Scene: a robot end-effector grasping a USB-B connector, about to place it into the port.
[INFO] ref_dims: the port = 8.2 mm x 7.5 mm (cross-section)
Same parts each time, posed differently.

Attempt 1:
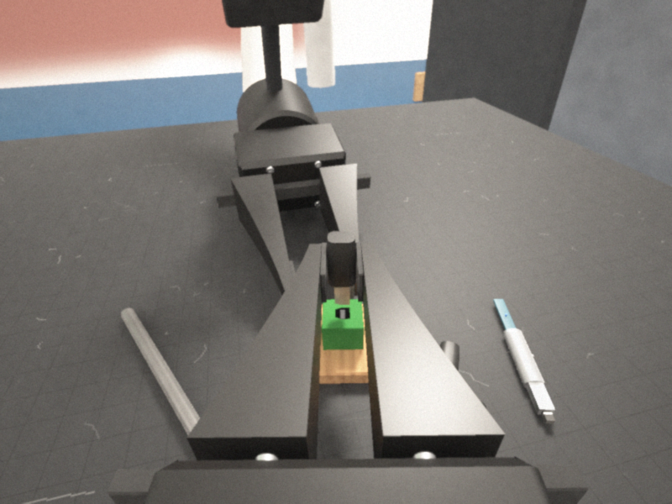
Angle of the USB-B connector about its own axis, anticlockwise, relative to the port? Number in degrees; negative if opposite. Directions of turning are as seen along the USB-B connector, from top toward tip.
0
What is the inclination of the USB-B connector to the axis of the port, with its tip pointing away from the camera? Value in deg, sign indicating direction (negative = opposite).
0
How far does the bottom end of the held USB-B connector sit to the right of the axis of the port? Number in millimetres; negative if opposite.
0

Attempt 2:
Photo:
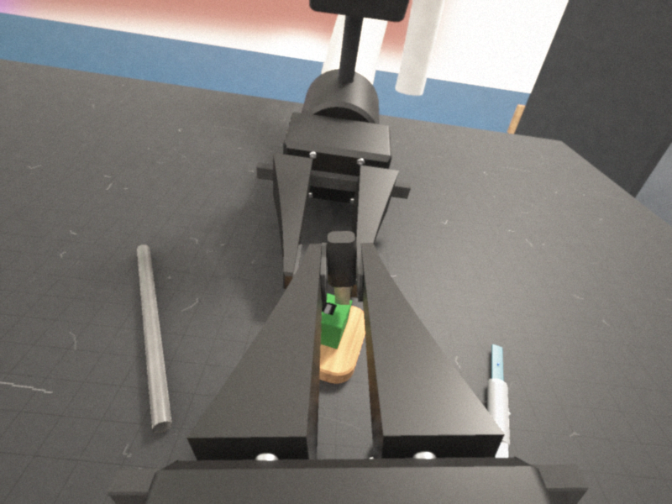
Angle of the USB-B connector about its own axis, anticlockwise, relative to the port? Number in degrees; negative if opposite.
16
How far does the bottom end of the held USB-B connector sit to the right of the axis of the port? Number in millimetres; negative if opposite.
6
